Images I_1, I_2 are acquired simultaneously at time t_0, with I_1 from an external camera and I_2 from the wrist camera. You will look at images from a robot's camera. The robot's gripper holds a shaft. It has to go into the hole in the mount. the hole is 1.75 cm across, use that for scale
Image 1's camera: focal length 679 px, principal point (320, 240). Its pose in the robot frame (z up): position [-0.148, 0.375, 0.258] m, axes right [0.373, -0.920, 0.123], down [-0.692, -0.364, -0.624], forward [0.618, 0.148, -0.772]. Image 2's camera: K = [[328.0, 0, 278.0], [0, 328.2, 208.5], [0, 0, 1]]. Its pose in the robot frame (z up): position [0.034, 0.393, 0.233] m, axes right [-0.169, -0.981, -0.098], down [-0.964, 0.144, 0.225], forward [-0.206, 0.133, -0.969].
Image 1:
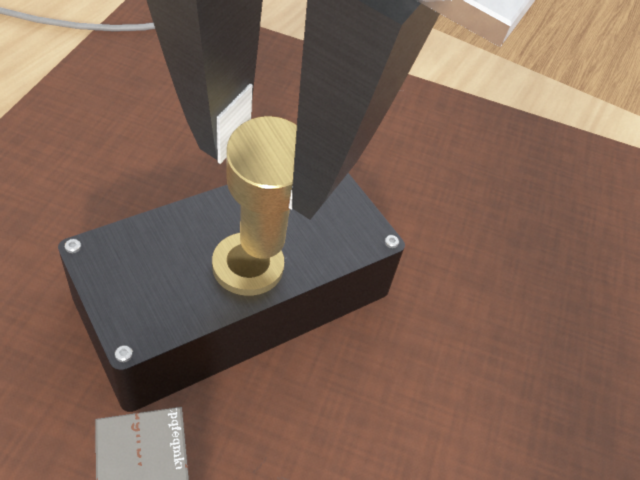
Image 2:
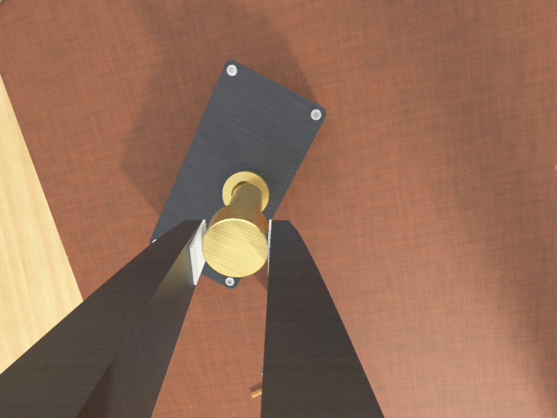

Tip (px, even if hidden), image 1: (262, 240)
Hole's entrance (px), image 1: (248, 260)
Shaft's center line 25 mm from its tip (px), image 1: (265, 207)
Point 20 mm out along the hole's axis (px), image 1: (250, 228)
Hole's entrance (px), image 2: (245, 195)
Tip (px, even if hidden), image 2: (248, 196)
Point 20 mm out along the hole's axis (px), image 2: (238, 201)
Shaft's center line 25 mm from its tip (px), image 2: (243, 214)
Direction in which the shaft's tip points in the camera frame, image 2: [0.00, -0.38, 0.92]
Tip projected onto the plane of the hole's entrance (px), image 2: (252, 192)
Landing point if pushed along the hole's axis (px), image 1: (260, 262)

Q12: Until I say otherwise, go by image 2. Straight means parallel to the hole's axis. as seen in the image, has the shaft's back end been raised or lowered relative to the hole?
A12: it's been lowered.

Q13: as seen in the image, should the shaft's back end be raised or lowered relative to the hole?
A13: it should be raised.

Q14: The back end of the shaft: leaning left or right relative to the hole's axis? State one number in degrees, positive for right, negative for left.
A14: 6

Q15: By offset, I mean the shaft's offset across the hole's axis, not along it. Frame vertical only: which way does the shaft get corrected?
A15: Toward the bottom

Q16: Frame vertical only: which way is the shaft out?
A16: Toward the top

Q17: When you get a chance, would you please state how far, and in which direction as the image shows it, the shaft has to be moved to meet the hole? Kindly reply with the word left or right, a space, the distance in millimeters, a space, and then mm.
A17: left 4.5 mm
